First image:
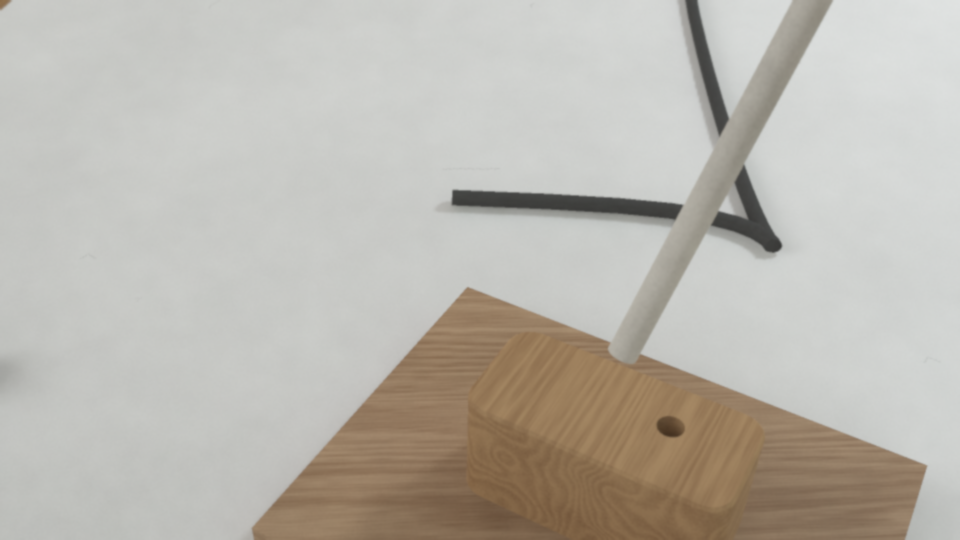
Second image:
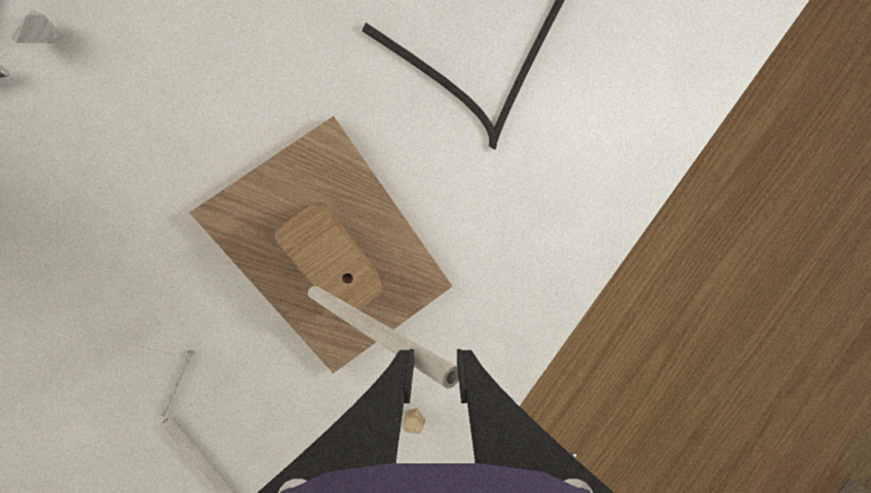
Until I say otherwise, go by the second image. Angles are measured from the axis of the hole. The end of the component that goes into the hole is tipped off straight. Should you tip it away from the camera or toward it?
toward
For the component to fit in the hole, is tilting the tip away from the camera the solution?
No
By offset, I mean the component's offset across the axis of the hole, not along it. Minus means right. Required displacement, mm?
-17.2 mm
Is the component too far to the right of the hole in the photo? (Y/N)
N
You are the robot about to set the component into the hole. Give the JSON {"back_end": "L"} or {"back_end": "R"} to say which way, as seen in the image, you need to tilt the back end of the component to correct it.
{"back_end": "L"}
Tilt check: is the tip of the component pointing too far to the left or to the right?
left
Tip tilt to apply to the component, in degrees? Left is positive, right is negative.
-23°
